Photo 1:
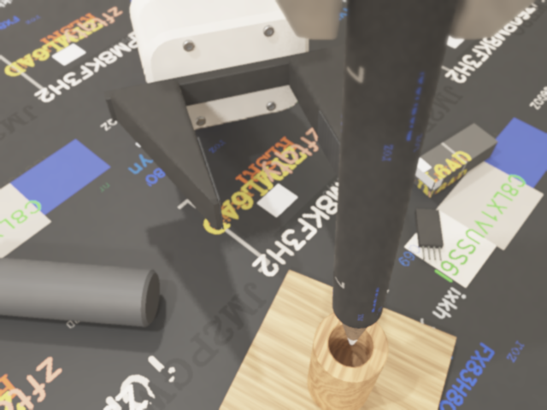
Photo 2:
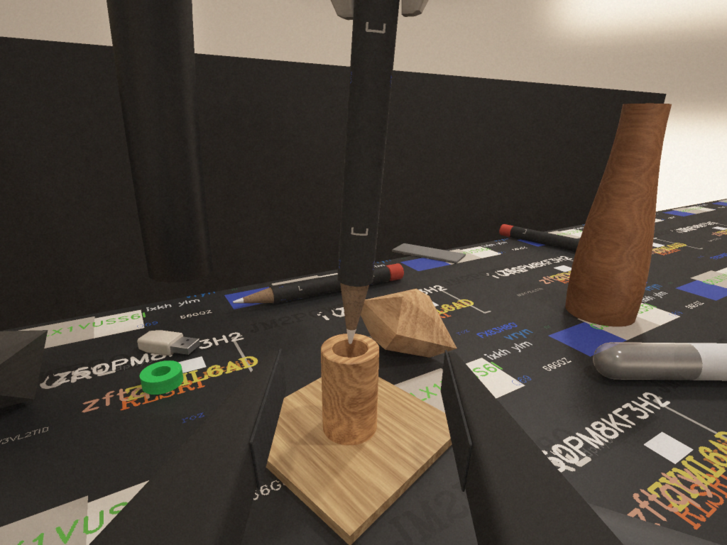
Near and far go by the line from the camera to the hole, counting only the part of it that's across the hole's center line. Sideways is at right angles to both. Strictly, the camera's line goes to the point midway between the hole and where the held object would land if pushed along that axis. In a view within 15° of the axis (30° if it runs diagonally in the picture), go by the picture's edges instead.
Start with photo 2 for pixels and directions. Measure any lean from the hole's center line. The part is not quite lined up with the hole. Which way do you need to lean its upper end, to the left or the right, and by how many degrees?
To the left, 4°
